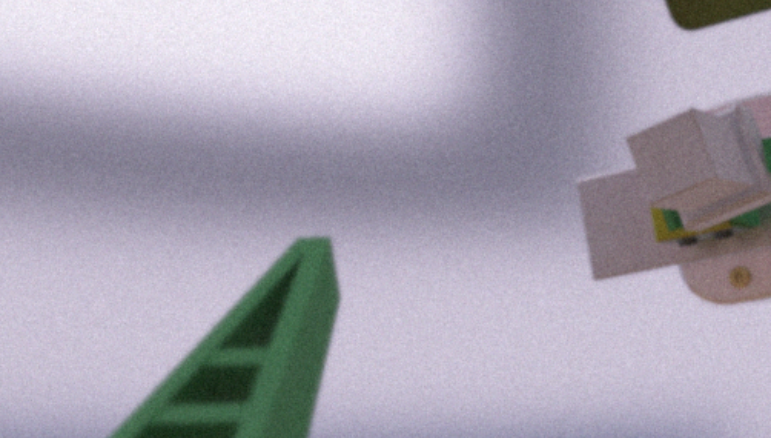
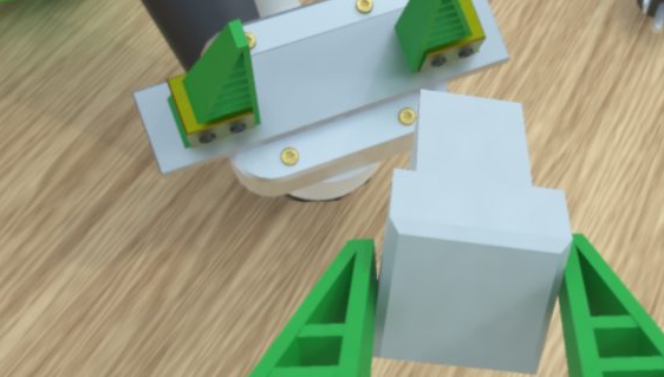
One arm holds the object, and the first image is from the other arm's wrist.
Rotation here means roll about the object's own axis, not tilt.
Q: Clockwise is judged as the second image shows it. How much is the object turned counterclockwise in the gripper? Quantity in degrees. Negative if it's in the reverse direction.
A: -10.4

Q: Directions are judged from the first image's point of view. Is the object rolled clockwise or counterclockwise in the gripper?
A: Counterclockwise

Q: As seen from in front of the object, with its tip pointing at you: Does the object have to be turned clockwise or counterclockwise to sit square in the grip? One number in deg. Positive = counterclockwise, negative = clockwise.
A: -10.4

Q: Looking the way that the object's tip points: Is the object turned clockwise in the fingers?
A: Yes
